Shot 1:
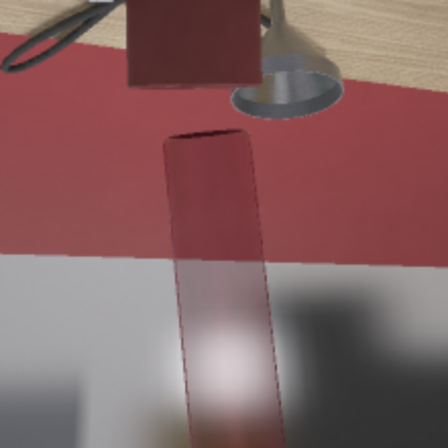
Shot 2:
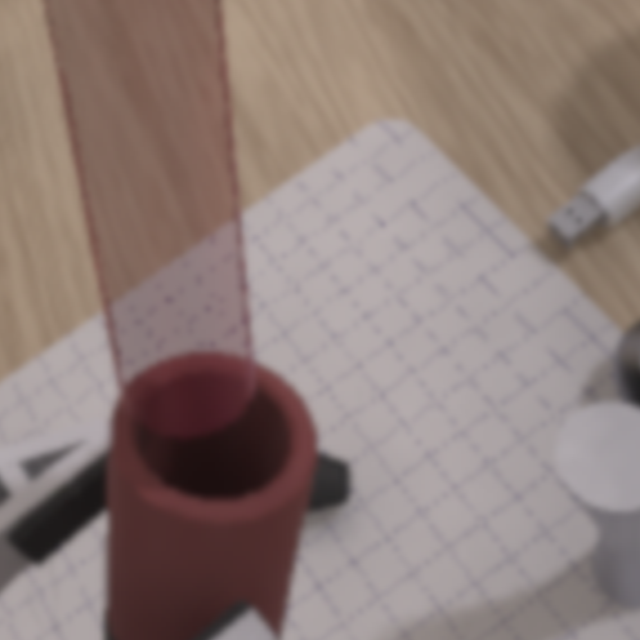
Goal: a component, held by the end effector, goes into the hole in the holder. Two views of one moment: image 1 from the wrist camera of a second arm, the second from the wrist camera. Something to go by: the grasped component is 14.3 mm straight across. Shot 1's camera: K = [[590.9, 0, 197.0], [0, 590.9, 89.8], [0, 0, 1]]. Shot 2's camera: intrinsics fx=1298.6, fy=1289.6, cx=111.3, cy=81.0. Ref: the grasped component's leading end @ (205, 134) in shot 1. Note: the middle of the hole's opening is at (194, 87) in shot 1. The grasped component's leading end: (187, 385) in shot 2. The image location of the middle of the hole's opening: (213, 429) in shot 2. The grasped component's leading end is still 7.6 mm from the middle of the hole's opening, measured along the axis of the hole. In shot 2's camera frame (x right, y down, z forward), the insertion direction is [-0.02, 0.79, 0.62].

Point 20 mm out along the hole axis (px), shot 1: (197, 207)
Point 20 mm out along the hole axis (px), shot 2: (227, 304)
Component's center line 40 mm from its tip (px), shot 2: (145, 88)
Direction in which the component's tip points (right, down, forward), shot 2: [0.13, 0.78, 0.61]
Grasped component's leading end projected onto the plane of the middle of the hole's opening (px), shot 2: (183, 430)
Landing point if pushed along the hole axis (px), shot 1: (204, 87)
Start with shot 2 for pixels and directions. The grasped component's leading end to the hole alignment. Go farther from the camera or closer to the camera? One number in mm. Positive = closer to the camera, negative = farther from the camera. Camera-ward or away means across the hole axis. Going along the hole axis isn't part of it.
-1
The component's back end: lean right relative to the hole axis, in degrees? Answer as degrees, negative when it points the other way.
-8.2
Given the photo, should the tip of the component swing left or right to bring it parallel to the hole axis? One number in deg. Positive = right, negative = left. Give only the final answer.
-8.2
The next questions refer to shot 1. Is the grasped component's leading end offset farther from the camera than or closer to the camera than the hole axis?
Closer
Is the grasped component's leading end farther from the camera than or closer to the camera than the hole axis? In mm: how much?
Closer, 3 mm
